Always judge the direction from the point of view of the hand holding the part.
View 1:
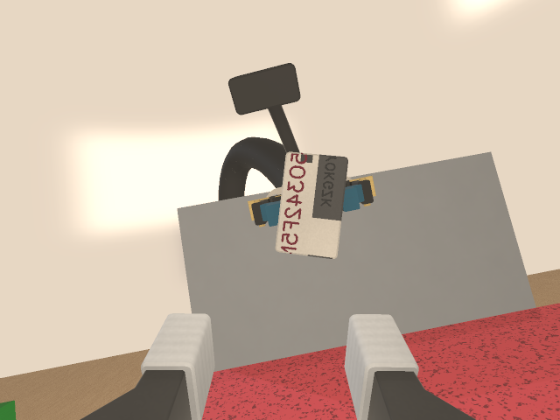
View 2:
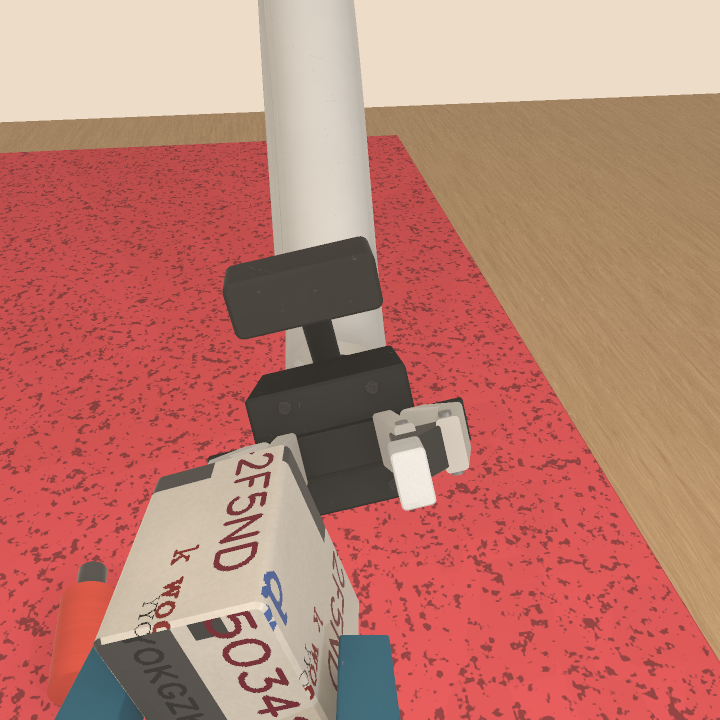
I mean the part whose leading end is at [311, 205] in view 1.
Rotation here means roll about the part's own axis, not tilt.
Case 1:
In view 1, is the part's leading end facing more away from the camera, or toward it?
toward
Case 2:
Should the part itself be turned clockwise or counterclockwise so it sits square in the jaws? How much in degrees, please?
18 degrees clockwise
